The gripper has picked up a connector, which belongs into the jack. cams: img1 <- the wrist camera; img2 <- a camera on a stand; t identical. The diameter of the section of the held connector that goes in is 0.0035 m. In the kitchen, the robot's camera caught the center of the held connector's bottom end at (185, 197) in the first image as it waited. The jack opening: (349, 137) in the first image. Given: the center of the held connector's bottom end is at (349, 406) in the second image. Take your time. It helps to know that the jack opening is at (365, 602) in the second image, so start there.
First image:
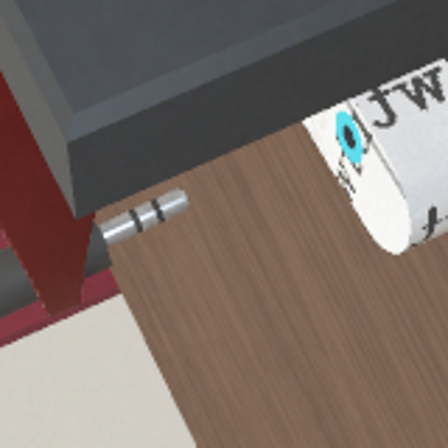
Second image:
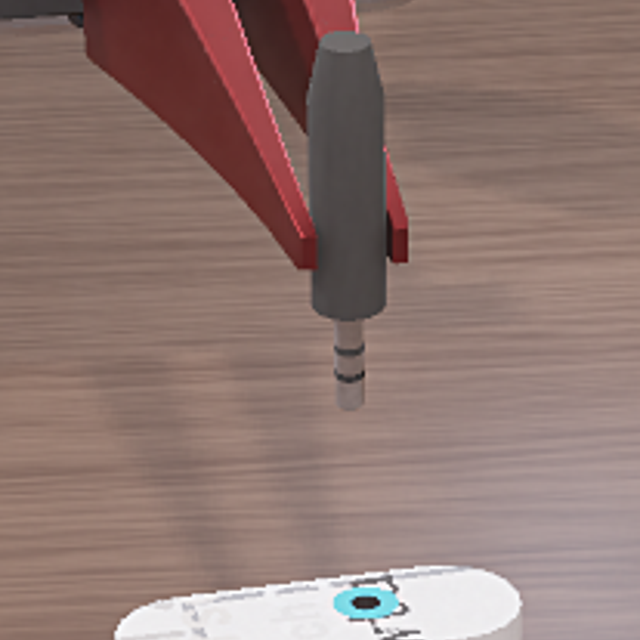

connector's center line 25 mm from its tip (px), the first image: (32, 269)
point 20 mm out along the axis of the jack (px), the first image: (230, 190)
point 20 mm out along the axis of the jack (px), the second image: (364, 456)
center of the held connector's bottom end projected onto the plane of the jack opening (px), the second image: (352, 602)
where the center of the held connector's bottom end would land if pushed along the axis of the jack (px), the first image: (344, 127)
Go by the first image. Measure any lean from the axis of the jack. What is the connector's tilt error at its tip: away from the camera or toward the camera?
The tip is off by 5° toward the camera.
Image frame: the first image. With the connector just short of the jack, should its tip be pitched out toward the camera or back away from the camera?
Back away from the camera
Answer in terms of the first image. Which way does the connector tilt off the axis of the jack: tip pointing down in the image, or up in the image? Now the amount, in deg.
up, 1 degree
